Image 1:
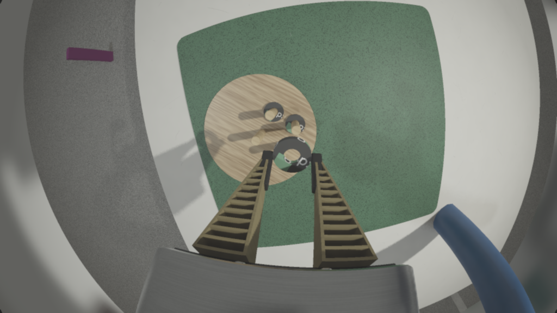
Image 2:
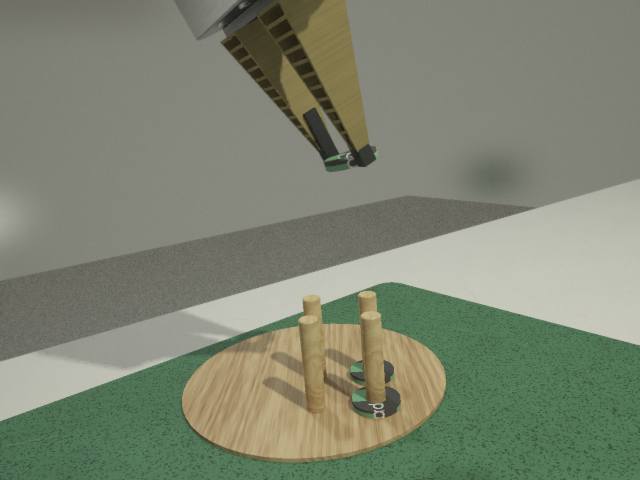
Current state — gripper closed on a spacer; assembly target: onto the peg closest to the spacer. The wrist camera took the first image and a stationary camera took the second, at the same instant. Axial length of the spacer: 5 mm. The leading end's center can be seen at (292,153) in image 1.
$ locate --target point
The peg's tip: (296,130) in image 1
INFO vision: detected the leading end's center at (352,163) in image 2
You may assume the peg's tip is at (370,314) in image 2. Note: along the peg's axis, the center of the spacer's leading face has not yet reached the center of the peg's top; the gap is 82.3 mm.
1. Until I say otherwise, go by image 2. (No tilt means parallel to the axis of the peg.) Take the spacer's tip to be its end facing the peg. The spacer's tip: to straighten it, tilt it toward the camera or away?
Toward, by 5°.
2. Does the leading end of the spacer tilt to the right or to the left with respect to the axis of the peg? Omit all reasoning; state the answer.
Right
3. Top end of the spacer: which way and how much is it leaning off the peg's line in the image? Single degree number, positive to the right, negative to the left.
-11°
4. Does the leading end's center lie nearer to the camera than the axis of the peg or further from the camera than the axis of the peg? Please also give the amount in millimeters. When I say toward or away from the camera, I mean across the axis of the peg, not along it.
2.4 mm further
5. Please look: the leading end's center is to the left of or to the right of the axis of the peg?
Left
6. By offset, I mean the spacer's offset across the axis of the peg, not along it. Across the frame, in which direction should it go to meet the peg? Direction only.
right
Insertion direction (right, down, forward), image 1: [0.07, -0.30, 0.95]
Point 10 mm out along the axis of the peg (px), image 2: (369,297)
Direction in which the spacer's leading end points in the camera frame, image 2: [0.28, 0.91, 0.29]
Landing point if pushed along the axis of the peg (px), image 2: (362,313)
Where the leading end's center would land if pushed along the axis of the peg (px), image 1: (292,132)
